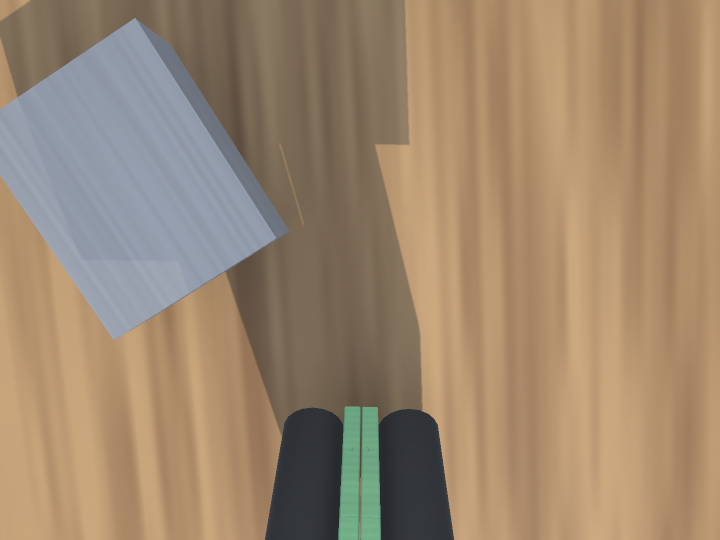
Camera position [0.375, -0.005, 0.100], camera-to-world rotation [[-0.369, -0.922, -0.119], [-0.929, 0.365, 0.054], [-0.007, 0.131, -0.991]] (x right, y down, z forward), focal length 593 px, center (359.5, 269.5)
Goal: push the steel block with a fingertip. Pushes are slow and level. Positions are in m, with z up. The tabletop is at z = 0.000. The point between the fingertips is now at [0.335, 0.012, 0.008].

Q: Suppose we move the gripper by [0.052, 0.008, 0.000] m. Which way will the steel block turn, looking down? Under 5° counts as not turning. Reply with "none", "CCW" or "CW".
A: CCW
